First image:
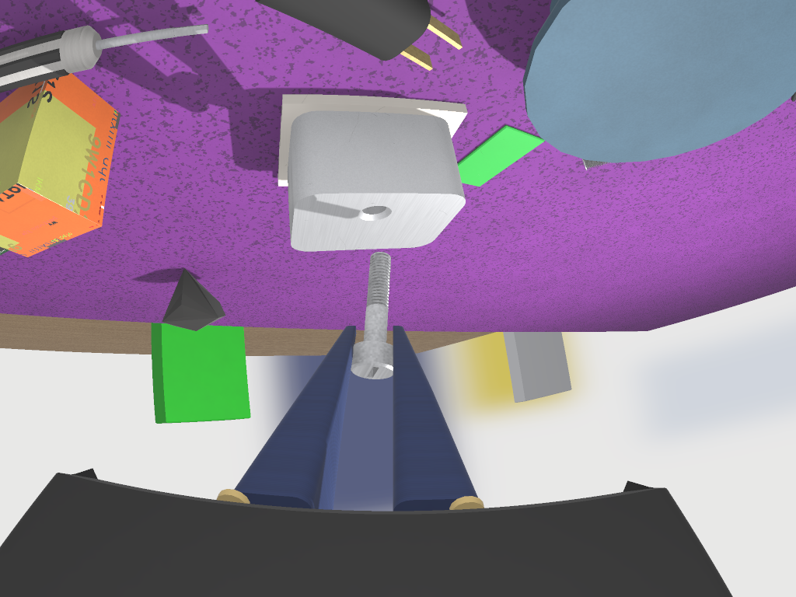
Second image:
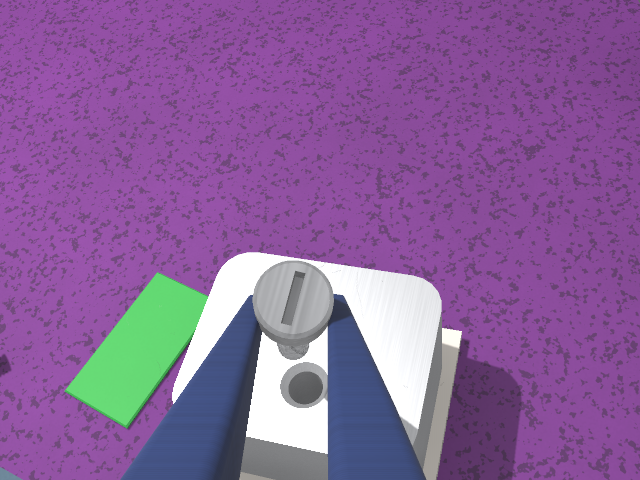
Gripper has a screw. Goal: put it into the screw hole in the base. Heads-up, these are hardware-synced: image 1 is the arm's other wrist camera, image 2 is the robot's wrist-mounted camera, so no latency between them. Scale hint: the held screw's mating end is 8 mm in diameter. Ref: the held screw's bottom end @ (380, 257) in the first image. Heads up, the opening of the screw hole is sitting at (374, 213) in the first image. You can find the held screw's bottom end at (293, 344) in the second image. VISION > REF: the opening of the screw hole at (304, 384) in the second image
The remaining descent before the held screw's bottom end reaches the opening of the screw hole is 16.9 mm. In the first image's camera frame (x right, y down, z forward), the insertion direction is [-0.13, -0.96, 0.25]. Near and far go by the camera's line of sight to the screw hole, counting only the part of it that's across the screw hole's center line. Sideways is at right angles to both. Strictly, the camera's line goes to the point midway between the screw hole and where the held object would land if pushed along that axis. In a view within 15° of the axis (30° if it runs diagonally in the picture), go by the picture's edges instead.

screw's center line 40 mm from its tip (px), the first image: (373, 356)
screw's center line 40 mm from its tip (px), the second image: (293, 305)
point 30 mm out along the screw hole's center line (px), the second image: (283, 331)
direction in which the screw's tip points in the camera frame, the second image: [-0.04, 0.32, 0.94]
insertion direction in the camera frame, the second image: [0.13, 0.56, 0.82]
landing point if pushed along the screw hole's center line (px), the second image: (304, 373)
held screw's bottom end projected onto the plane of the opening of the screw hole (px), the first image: (375, 216)
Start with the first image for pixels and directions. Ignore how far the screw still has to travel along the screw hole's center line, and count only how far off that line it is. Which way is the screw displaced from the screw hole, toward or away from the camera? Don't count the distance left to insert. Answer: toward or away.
away
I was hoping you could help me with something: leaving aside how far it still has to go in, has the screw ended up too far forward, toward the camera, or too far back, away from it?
back
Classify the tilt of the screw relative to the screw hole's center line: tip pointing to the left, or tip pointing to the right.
right
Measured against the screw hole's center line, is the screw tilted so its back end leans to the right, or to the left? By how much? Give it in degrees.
left, 9°
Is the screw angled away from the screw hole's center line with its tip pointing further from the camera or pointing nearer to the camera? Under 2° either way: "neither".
further
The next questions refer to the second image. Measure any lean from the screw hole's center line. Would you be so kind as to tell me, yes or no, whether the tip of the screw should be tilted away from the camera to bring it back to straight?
No
